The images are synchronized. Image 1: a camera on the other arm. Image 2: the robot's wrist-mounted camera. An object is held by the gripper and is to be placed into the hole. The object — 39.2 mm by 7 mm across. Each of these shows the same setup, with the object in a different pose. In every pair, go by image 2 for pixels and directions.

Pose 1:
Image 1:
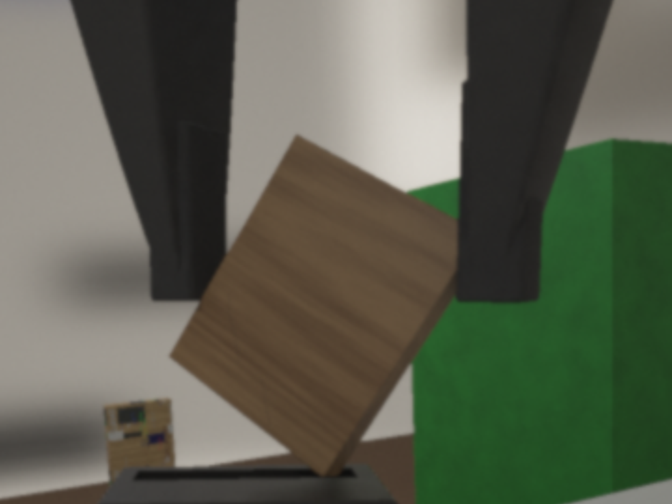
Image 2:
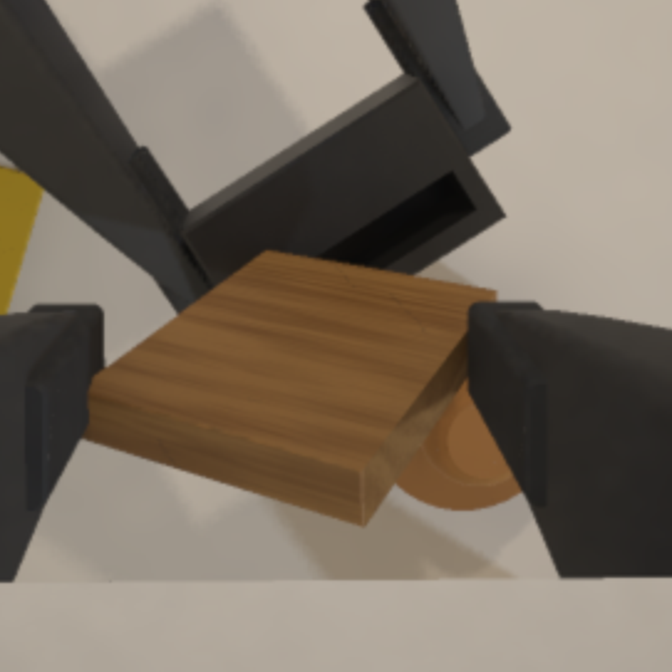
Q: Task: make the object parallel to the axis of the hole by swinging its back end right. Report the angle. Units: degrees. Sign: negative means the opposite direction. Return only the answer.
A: +30
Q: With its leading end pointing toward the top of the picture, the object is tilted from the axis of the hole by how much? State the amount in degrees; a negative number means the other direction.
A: +10
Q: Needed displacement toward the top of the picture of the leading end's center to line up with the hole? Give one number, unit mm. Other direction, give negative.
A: +3.2
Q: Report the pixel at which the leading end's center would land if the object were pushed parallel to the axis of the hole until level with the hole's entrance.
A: (369,272)
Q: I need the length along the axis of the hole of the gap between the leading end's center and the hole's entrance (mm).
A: 10.5 mm

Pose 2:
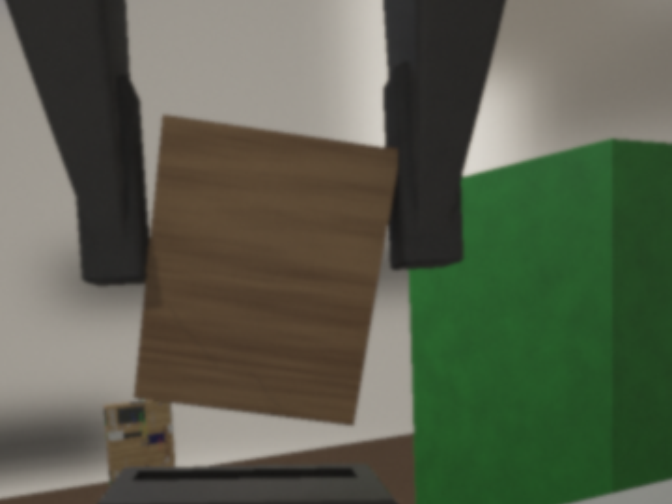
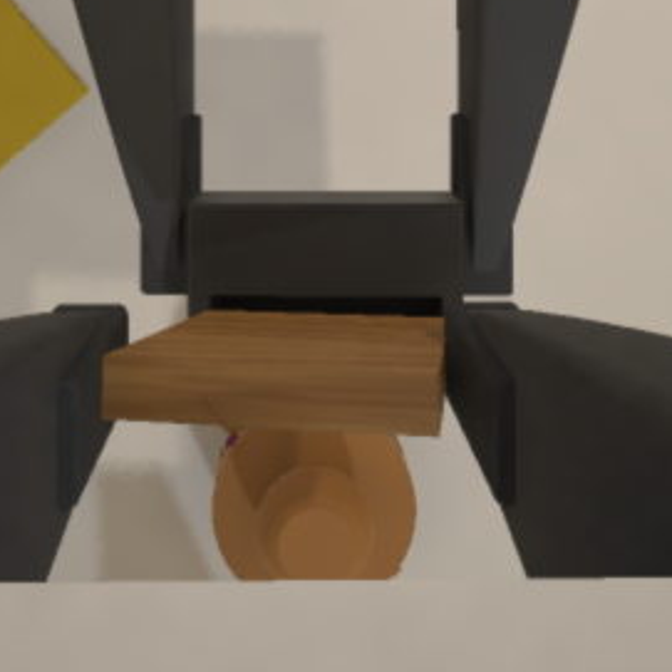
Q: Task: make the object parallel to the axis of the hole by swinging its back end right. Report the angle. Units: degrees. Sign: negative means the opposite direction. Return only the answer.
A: +8
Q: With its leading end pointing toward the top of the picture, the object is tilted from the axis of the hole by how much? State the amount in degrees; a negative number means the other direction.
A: -6
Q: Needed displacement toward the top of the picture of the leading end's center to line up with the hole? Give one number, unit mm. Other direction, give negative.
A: -0.1
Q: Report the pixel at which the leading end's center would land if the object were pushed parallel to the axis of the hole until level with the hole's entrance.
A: (326,318)
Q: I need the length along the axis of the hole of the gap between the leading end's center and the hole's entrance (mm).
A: 12.2 mm

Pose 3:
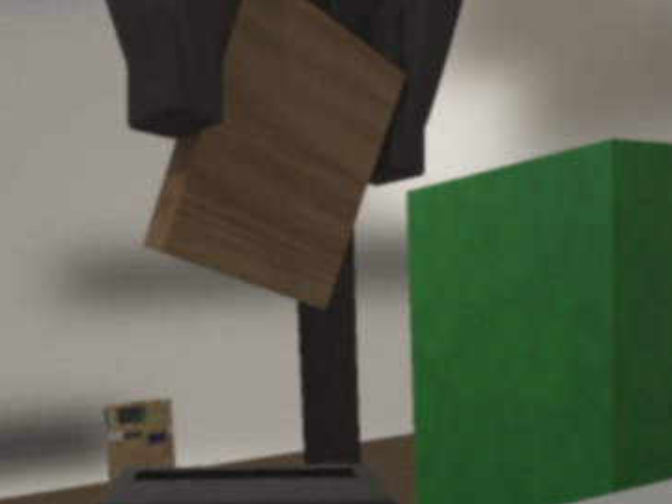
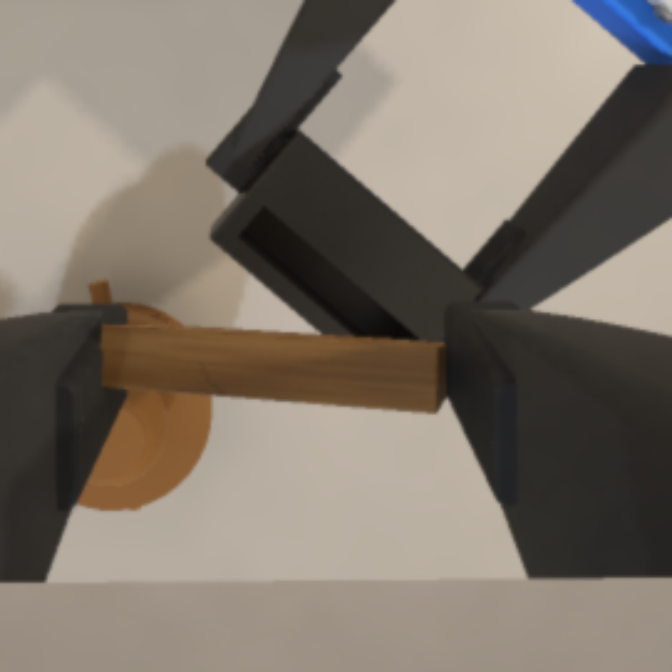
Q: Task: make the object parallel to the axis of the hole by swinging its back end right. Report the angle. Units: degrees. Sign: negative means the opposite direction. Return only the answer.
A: +14
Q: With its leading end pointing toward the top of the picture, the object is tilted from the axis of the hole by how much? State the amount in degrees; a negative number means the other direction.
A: -13
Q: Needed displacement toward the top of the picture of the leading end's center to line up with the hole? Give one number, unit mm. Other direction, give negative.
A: +4.6
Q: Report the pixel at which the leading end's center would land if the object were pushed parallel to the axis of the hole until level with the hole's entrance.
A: (311,311)
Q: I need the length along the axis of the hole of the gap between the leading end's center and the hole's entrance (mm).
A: 35.2 mm

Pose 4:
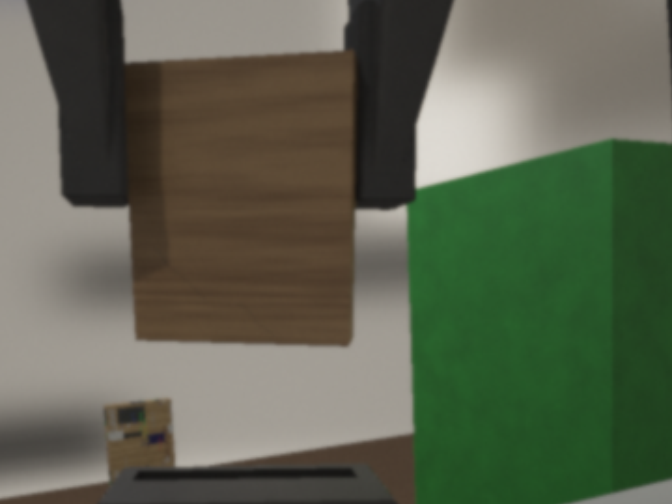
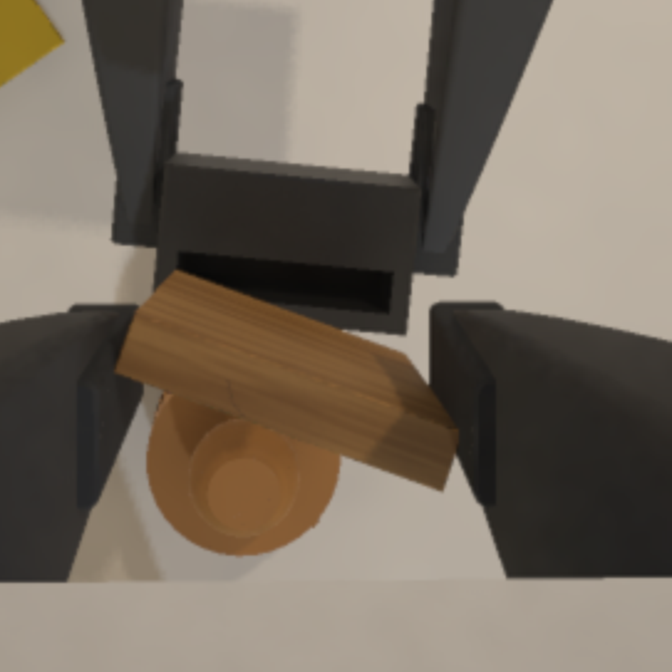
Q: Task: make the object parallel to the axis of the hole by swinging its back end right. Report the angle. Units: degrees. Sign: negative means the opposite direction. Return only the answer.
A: -1
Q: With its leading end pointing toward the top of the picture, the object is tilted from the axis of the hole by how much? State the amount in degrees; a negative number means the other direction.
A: -7
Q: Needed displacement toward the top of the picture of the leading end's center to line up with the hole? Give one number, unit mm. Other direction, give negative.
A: +2.4
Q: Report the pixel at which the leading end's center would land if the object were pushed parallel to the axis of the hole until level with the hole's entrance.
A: (283,295)
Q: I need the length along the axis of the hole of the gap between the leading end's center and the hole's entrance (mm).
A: 24.2 mm

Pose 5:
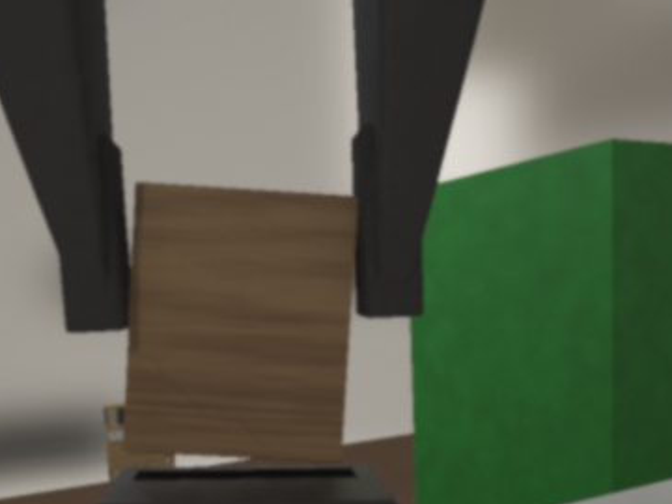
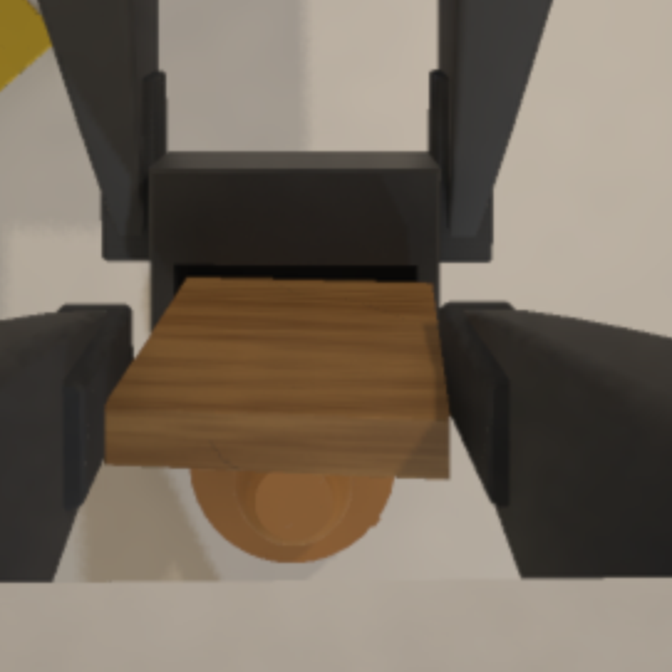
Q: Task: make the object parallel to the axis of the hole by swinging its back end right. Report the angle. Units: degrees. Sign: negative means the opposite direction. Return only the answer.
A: +3
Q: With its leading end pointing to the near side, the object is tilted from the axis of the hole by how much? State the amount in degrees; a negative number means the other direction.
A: +3
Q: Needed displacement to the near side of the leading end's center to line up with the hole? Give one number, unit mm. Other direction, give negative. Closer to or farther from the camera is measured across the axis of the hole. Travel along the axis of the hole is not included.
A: +0.8
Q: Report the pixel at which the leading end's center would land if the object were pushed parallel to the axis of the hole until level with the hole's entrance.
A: (309,295)
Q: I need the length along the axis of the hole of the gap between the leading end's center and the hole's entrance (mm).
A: 3.4 mm

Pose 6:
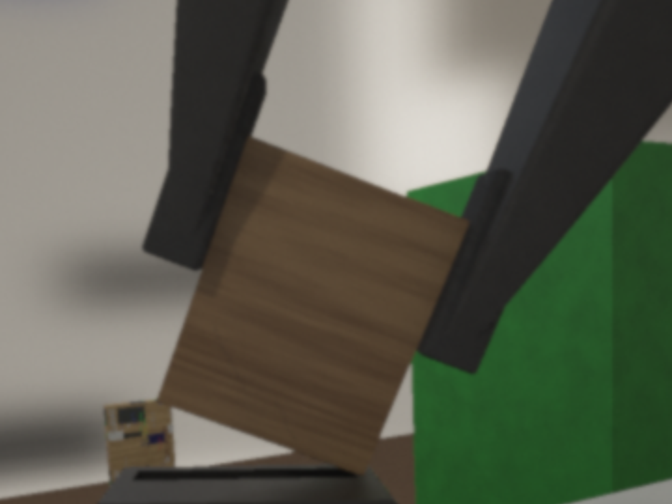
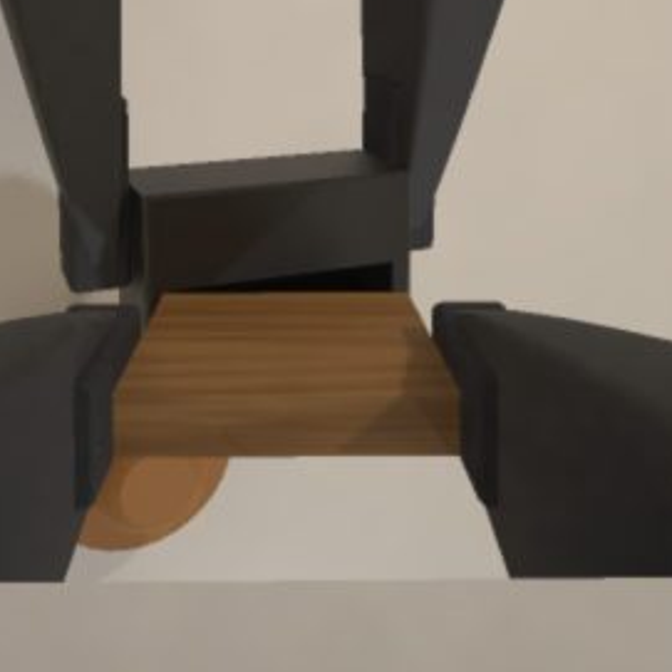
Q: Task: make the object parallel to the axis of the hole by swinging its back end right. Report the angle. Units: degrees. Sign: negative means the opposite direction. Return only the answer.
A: +21
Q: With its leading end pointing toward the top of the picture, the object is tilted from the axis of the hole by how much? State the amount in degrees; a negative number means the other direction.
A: -5
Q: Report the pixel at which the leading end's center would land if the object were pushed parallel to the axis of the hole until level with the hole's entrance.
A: (270,300)
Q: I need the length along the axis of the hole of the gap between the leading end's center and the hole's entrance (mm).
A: 7.3 mm
